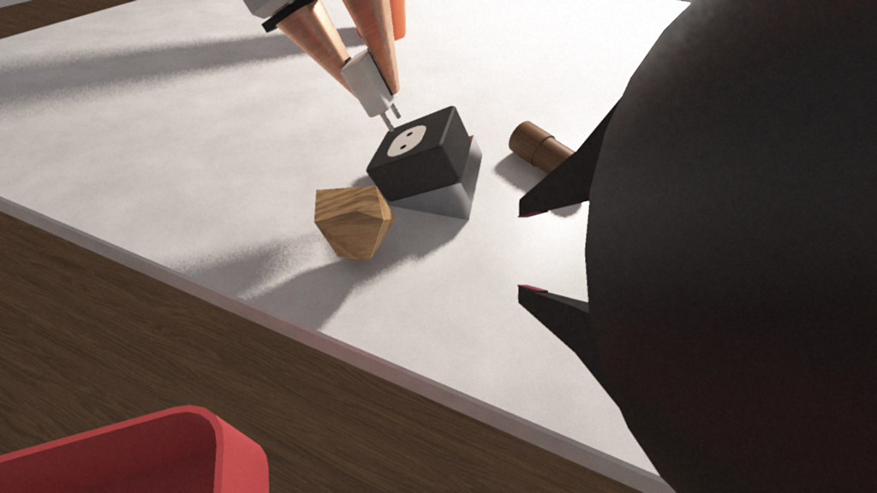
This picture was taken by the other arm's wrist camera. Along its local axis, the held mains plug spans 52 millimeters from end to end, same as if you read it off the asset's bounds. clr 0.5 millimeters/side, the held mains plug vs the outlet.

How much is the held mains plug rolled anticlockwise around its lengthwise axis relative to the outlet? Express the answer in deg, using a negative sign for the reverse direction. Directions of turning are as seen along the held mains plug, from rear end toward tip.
0.0
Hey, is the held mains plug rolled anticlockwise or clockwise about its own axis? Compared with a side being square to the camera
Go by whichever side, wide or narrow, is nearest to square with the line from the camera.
Clockwise
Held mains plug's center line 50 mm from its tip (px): (358, 60)
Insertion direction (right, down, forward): [0.44, 0.66, 0.61]
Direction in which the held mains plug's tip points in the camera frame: [0.44, 0.66, 0.61]
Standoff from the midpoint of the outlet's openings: 15 mm
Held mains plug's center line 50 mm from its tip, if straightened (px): (358, 60)
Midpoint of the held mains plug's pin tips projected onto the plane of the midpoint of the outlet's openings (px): (405, 140)
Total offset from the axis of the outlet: 0 mm
